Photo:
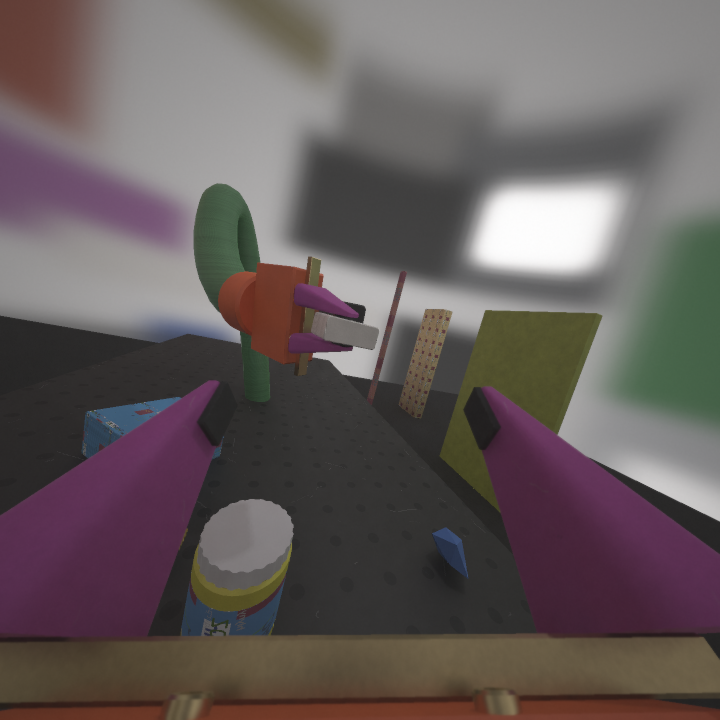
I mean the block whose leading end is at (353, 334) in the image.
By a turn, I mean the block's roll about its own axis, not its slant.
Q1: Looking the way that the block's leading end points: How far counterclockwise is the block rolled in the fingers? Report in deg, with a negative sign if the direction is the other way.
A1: +6

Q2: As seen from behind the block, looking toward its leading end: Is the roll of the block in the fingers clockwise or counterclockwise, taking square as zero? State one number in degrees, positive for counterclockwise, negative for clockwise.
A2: +6
